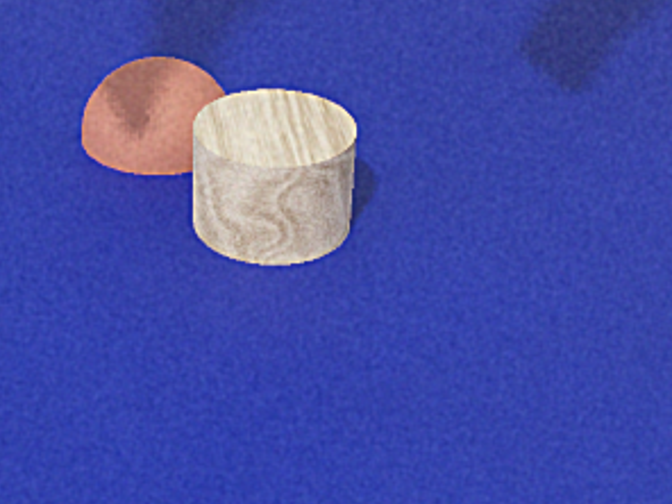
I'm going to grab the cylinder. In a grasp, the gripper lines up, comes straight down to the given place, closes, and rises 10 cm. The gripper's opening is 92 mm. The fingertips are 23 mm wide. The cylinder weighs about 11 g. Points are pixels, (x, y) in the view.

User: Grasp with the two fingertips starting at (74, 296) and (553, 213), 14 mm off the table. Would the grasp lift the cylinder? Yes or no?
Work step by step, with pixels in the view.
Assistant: Way in: clear.
Between the pads: nothing. They close 6 mm to the side of it.
Answer: No
